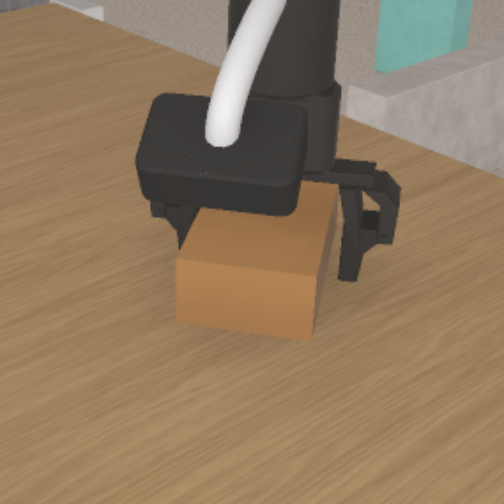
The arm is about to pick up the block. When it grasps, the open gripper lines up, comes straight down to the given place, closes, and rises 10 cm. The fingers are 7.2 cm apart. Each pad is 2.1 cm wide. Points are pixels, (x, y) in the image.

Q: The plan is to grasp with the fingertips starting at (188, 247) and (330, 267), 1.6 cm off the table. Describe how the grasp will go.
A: It's held firmly, and lifts cleanly.
